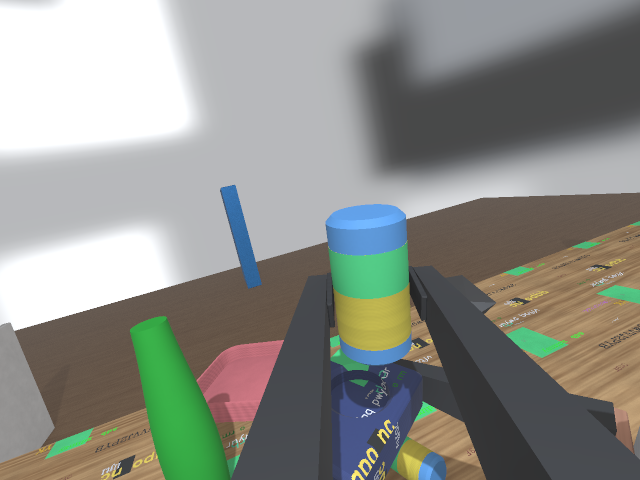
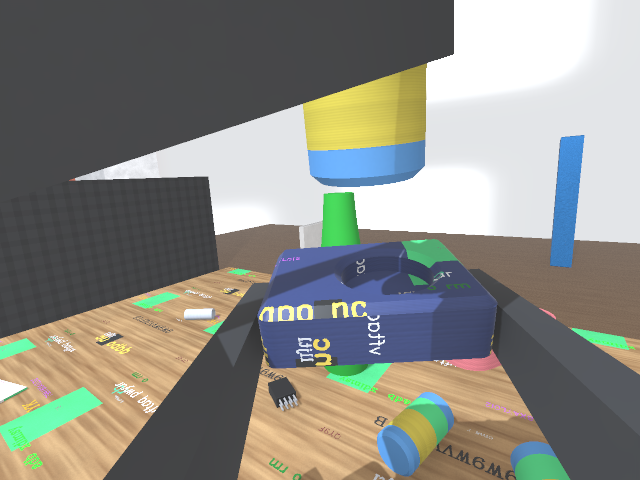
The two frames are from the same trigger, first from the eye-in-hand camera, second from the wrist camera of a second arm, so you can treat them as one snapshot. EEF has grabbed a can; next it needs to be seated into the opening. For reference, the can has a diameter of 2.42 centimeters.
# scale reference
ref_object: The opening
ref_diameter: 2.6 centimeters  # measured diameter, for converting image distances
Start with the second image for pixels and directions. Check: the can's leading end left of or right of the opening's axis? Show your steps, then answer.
Leading end at (366, 177), opening at (386, 268)
Gap along the axis ≈ 28.4 mm
Pushed straight in, it lands at (370, 293)
Its miss has a component of 16.3 px left
Scale that way ≈ 3.81 px/mm
Offset = 16.3 / 3.81 = 4.3 mm
Answer: left
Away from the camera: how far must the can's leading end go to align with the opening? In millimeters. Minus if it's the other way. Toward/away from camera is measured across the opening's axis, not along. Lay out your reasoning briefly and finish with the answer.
The second image: leading end at (366, 177), opening at (386, 268)
The first image: leading end at (375, 346), opening at (356, 387)
Let g be the gap along the axis, d the offset away from the second image's camera, and s the offset to the right in the second image
s ≈ -4.3 mm
In the second image it looks 19.5 mm out along the axis: 0.9 g + 0.43 d + 0.01 s = 19.5
In the first image it looks 7.7 mm across the axis (right is positive): -0.74 d + 0.67 s = 7.7
Solving: g = 28.5 mm, d = -14.3 mm
Answer: +14.3
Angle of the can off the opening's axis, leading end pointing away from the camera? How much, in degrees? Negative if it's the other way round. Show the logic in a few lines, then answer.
If it were straight, the can would be seen about 80° from end-on
It's seen about 81° from end-on
Its back end leans 81 - 80 = 1° away from the camera, so its leading end points towards the camera
Answer: -1
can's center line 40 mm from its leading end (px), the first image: (366, 235)
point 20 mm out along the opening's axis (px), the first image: (353, 345)
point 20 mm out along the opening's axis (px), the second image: (385, 199)
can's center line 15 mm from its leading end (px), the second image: (363, 103)
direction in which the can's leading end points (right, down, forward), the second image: [0.09, 0.94, 0.33]
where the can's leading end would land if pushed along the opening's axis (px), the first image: (379, 411)
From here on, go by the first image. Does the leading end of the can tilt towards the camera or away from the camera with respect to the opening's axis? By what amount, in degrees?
0°
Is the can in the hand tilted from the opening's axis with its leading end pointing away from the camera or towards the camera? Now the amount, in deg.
0°
